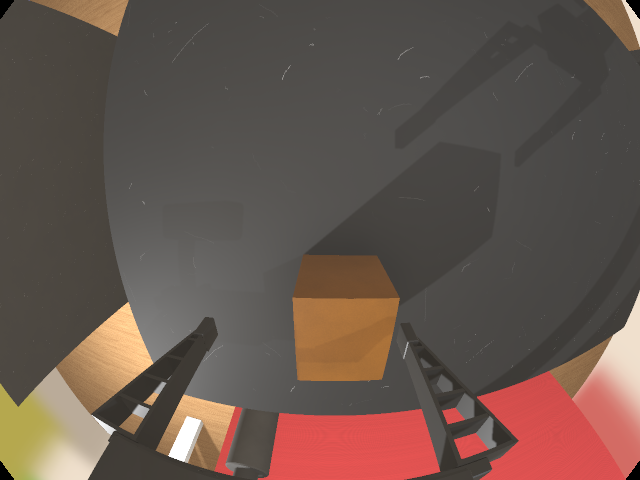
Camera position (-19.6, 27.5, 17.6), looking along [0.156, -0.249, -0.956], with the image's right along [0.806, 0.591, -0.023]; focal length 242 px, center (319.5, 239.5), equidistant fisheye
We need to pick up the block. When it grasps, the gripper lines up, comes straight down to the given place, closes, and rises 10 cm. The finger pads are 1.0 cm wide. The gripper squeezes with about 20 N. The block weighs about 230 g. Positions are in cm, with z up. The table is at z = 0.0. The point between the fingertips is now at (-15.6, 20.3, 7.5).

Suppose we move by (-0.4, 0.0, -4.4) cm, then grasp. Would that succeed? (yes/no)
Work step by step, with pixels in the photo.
Open fingertips: (235, 287) and (377, 290)
Their height above the table: 3.2 cm
Way in: a finger hits the block at (388, 326).
Answer: no

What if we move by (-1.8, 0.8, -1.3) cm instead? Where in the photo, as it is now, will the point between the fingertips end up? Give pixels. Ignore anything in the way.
(287, 293)

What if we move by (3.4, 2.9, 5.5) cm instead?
(417, 415)
